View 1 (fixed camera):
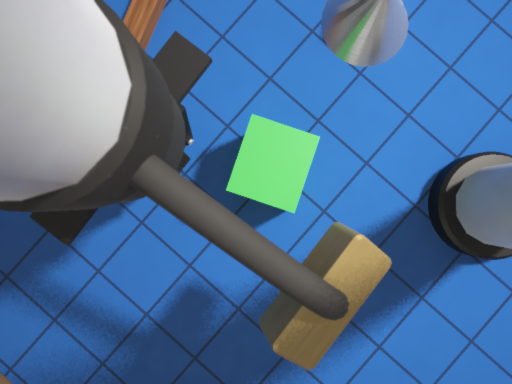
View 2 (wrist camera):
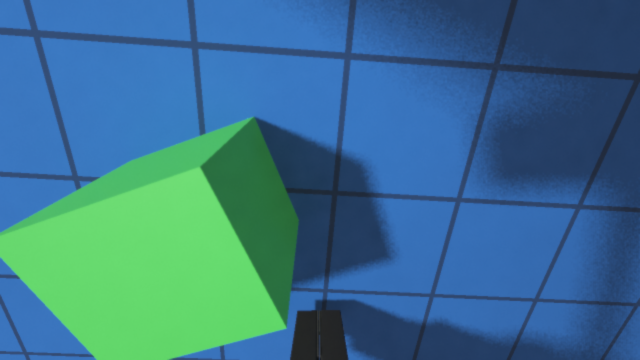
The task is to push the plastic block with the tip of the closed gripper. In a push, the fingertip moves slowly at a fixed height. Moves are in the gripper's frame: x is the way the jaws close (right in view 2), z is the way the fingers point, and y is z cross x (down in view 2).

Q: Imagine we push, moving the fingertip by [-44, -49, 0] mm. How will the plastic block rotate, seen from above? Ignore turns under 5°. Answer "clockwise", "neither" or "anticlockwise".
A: clockwise
